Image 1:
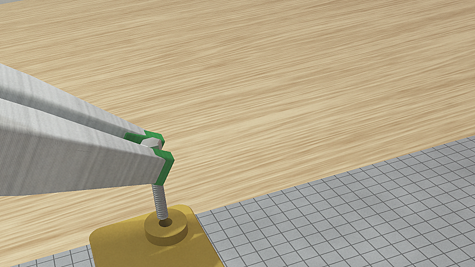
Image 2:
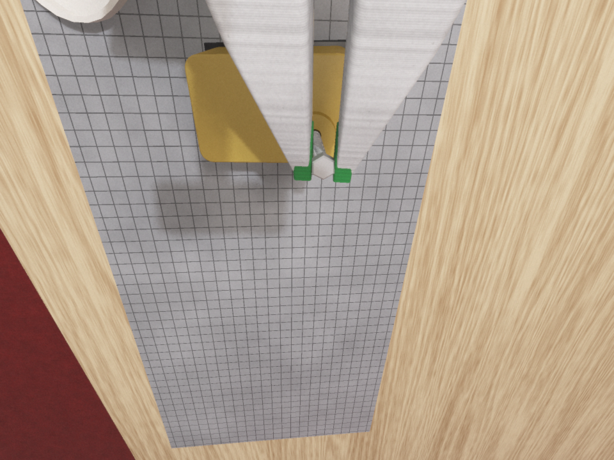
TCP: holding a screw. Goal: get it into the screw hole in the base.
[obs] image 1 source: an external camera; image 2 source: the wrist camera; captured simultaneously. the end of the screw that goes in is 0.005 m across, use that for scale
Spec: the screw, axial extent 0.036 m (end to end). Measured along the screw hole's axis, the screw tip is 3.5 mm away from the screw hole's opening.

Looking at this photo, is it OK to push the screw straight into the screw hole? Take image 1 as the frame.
Not yet. Tilt the screw's back end 7° toward the camera, pivoting on its tip. Move the screw 0.8 mm right. Then push it straight in.
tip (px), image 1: (162, 216)
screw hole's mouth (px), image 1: (165, 222)
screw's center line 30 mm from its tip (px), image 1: (152, 155)
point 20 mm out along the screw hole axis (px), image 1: (160, 186)
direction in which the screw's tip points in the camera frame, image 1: [0.08, 0.89, 0.45]
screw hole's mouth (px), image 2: (314, 135)
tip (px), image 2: (314, 136)
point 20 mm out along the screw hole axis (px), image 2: (312, 151)
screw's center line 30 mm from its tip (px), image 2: (321, 161)
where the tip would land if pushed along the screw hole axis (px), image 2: (314, 133)
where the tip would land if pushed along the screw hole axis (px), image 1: (163, 222)
